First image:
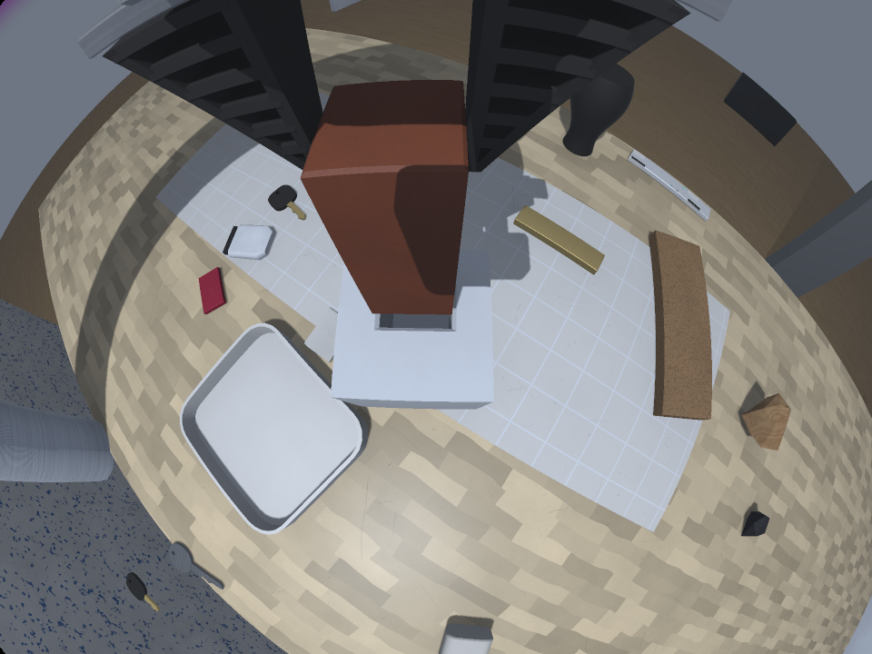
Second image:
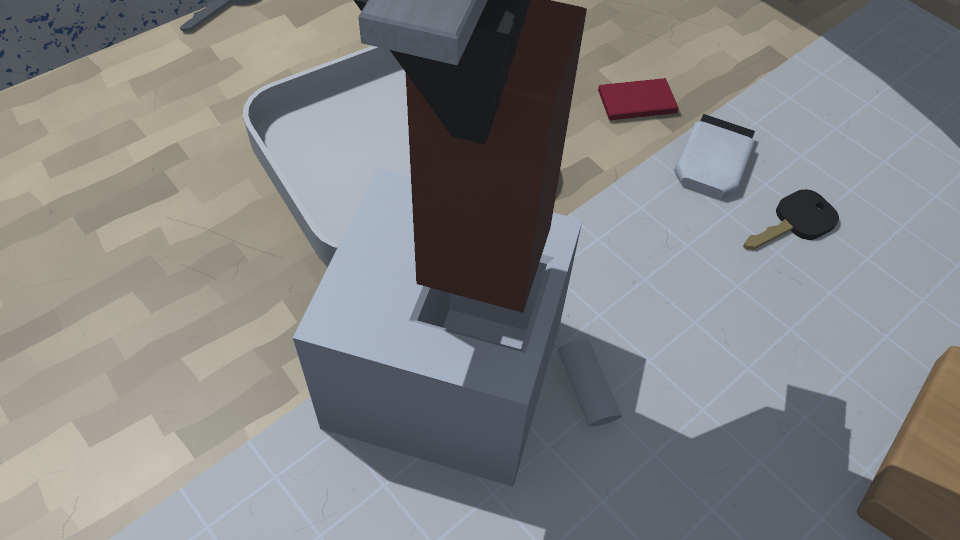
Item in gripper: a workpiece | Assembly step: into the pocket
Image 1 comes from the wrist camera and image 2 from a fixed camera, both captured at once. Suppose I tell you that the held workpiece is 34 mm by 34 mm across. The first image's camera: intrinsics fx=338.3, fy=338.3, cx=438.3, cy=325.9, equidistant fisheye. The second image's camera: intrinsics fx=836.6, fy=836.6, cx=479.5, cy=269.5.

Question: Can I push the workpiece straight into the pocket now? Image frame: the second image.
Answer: Yes. It's lined up and straight, so guide it straight in.

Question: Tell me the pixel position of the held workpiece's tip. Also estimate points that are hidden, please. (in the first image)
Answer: (413, 278)

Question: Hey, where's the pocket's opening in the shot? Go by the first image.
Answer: (416, 292)

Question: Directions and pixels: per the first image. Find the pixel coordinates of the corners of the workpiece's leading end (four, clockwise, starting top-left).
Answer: (380, 247), (449, 247), (449, 313), (374, 312)

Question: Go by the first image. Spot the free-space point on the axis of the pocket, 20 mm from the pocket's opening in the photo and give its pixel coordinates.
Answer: (413, 275)

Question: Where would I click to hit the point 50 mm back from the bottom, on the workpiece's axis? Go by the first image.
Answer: (403, 211)

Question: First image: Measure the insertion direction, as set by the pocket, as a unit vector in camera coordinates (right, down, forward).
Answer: [-0.01, 0.29, 0.96]

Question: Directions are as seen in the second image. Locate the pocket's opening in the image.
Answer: (484, 288)

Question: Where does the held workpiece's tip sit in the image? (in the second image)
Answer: (485, 257)

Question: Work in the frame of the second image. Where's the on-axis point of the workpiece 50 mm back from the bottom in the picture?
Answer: (492, 147)

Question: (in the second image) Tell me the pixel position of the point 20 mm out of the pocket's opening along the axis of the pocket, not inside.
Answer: (486, 253)

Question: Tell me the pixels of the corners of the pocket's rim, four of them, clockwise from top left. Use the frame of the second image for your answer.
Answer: (450, 235), (547, 260), (521, 346), (416, 317)

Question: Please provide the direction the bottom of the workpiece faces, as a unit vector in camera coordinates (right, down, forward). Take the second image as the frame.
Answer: [-0.03, 0.57, 0.82]

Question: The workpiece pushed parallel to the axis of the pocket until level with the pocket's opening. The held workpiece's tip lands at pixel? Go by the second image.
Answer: (483, 287)

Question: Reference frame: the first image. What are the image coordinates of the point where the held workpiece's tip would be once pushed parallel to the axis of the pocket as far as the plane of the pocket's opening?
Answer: (415, 293)

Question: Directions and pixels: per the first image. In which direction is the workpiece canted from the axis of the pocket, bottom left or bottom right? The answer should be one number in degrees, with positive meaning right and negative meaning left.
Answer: 0
